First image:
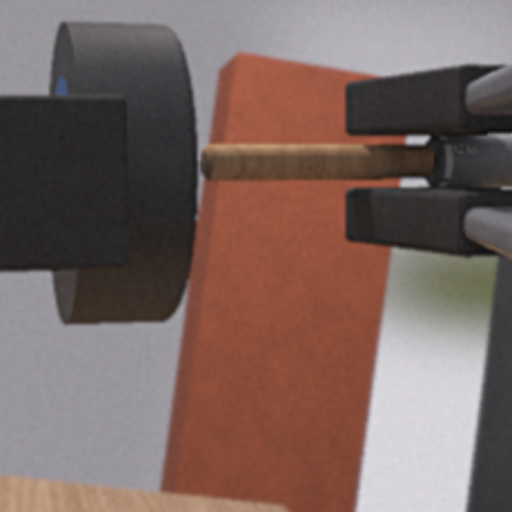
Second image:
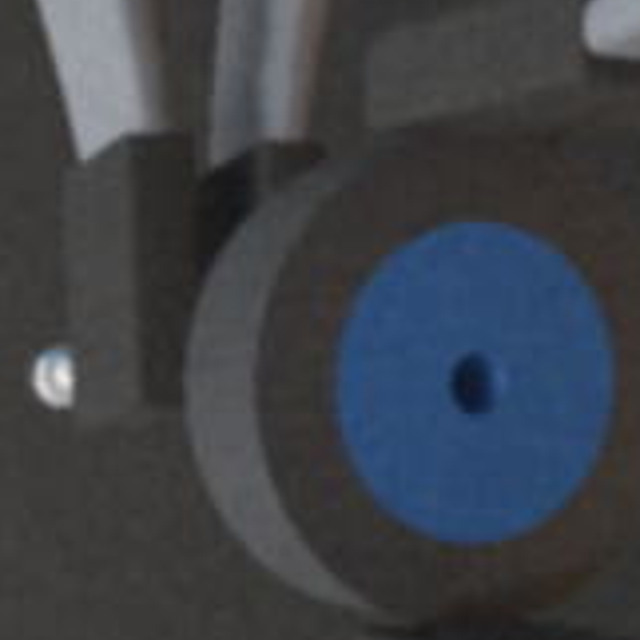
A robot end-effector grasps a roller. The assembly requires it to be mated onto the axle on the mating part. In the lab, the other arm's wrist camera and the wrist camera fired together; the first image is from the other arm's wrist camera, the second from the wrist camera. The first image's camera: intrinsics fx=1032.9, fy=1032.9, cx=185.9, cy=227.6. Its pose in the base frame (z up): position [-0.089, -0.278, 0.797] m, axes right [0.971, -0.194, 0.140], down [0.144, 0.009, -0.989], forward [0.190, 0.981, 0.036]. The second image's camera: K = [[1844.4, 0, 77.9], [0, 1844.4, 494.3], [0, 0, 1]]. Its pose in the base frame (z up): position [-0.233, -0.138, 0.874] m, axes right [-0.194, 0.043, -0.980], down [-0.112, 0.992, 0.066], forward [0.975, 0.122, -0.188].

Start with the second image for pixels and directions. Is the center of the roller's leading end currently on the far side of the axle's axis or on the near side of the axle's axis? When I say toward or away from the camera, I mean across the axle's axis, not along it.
far side
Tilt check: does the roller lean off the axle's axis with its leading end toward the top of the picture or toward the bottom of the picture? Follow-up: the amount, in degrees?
0°
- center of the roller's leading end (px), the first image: (164, 174)
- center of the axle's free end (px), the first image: (203, 163)
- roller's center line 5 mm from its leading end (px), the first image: (131, 174)
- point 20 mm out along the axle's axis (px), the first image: (70, 164)
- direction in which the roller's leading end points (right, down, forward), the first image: [0.97, -0.01, 0.23]
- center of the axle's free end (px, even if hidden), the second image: (347, 378)
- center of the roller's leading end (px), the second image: (391, 382)
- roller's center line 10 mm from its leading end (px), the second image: (445, 383)
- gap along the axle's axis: 6 mm
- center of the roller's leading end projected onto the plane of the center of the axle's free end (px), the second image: (361, 381)
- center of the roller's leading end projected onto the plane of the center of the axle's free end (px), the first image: (202, 173)
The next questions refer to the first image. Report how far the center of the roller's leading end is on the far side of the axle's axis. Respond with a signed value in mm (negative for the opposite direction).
0
